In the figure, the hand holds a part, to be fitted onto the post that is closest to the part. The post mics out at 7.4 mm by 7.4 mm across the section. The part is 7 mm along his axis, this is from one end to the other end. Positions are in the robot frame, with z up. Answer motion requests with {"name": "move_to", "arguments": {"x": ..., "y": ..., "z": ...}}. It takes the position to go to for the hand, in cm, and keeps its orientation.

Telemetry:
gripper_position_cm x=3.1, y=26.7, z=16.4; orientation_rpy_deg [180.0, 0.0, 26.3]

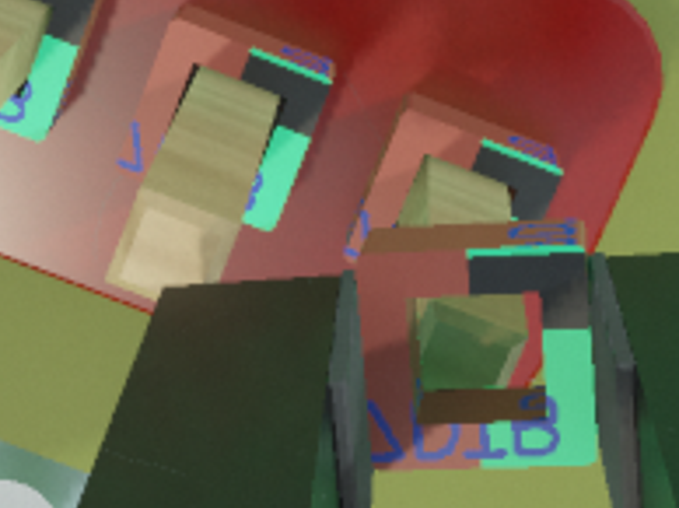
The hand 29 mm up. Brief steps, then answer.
Now at x=3.1, y=26.7, z=16.4
Move by x=0.0, y=0.0, z=2.9
x: 3.1 + 0.0 = 3.1
y: 26.7 + 0.0 = 26.7
z: 16.4 + 2.9 = 19.3
Answer: {"name": "move_to", "arguments": {"x": 3.1, "y": 26.7, "z": 19.3}}
